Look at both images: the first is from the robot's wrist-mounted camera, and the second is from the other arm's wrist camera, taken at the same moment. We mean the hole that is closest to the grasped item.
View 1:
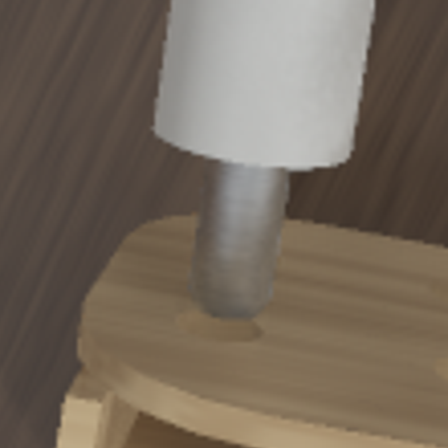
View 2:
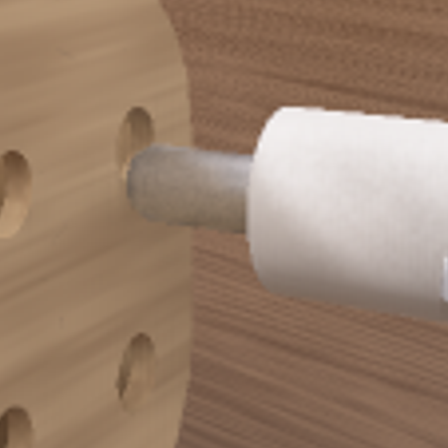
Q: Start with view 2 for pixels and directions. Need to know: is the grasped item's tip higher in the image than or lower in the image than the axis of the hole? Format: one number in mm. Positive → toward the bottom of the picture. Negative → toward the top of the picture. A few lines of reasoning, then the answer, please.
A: Tip at (139, 180), hole at (135, 145)
Gap along the axis ≈ 0.6 mm
Pushed straight in, it lands at (134, 179)
Its miss has a component of 33.6 px toward the bottom of the picture
Scale that way ≈ 9.86 px/mm
Offset = 33.6 / 9.86 = 3.4 mm
So: 3.4
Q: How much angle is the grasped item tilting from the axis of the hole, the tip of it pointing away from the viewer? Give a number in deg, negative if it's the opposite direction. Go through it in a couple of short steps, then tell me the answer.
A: If it were straight, the grasped item would be seen about 61° from end-on
It's seen about 63° from end-on
Its rear end leans 63 - 61 = 2° away from the viewer, so its tip points toward the viewer
So: -2
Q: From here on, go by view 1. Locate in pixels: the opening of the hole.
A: (219, 326)
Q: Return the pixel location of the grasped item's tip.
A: (227, 308)
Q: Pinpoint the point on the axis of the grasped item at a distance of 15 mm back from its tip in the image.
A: (250, 151)
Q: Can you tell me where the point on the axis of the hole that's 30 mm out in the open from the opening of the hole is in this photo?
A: (279, 2)
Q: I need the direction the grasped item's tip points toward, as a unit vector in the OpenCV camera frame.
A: [-0.16, 0.98, 0.14]
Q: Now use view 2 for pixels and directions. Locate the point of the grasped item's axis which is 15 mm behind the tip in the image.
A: (274, 198)
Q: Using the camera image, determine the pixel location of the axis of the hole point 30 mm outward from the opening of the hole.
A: (414, 188)
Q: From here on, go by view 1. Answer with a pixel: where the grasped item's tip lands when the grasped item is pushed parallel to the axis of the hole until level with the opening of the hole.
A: (226, 314)
